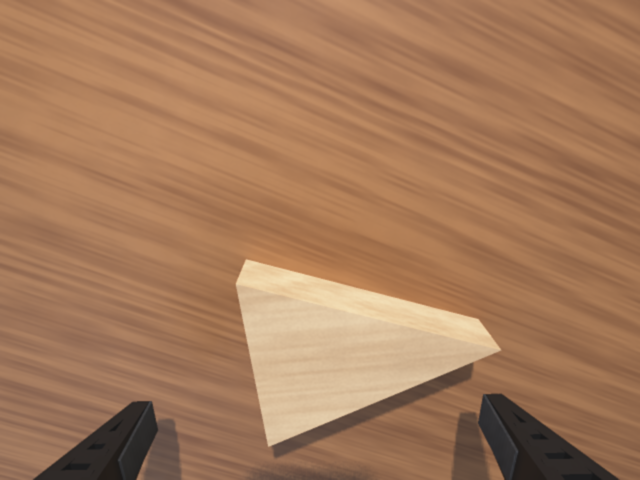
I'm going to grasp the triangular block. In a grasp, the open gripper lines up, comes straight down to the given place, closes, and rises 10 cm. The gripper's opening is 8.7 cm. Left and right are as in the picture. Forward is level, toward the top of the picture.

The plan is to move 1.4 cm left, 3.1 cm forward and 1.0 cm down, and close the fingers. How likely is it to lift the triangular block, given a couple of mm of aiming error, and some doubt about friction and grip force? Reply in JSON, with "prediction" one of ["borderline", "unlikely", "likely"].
{"prediction": "borderline"}

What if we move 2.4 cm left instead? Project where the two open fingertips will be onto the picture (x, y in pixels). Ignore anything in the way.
(63, 416) and (390, 409)
